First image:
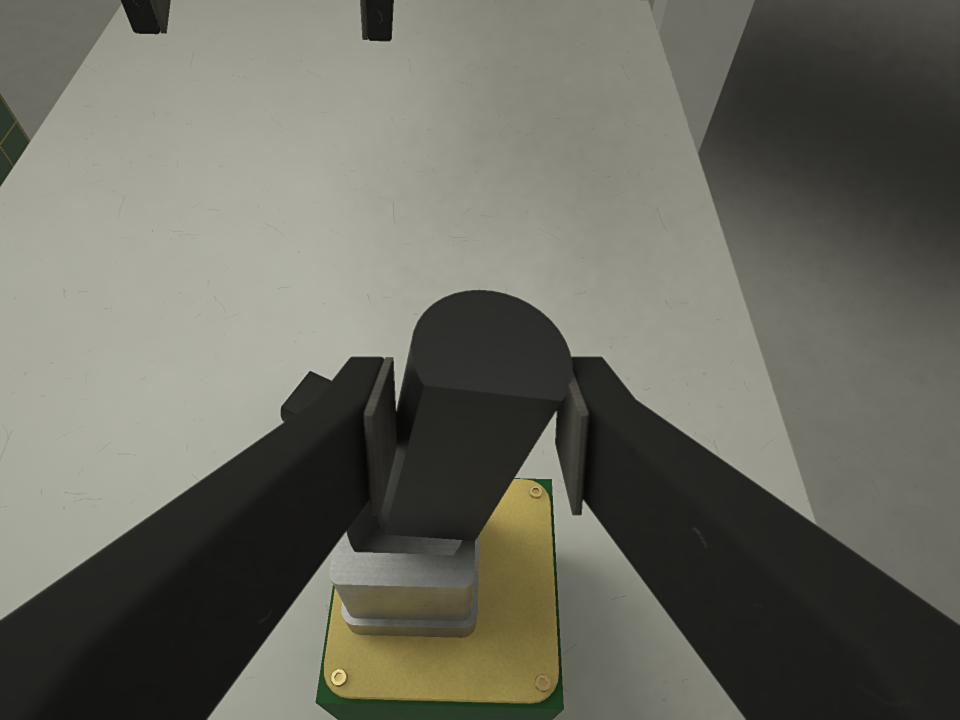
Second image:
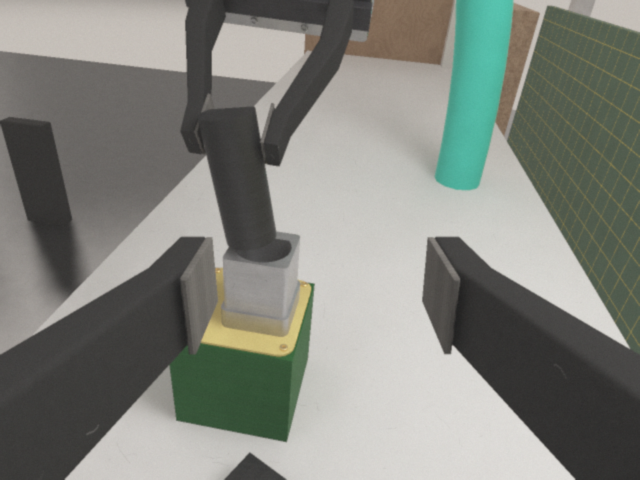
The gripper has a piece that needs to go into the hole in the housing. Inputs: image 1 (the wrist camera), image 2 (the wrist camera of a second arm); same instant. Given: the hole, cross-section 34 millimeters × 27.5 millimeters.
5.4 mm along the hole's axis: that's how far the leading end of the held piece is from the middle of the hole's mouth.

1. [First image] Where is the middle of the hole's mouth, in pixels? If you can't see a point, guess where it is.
[407, 516]

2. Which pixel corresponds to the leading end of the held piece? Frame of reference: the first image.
[431, 507]

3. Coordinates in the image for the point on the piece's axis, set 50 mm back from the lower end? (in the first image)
[467, 417]

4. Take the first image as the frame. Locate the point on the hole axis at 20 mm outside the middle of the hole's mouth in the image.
[402, 486]

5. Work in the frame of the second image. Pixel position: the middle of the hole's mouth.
[263, 246]

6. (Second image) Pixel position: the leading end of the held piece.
[251, 237]

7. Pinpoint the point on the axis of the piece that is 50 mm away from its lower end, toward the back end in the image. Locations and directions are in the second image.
[235, 156]

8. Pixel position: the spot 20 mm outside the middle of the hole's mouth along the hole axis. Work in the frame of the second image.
[263, 216]

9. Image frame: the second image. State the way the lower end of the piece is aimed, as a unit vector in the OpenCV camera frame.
[0.10, 0.86, 0.49]

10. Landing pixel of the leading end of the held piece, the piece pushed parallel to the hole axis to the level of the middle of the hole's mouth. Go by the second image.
[251, 245]

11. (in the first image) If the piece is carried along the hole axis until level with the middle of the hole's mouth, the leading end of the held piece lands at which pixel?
[431, 514]

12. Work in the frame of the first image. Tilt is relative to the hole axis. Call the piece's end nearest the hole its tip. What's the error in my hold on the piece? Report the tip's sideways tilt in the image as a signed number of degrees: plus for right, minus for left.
-10°

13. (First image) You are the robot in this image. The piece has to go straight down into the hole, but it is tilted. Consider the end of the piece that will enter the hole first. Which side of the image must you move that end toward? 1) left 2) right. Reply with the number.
2

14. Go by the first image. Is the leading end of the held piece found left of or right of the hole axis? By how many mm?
Right, 7 mm

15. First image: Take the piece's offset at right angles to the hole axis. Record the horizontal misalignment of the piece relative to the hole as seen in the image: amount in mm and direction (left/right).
7 mm right

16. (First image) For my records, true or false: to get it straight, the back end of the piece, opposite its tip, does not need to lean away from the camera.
False

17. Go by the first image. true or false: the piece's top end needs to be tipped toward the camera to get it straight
false

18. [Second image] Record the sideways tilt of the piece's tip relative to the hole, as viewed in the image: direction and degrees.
Right, 10°

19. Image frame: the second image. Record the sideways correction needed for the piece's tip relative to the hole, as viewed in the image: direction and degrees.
Left, 10°
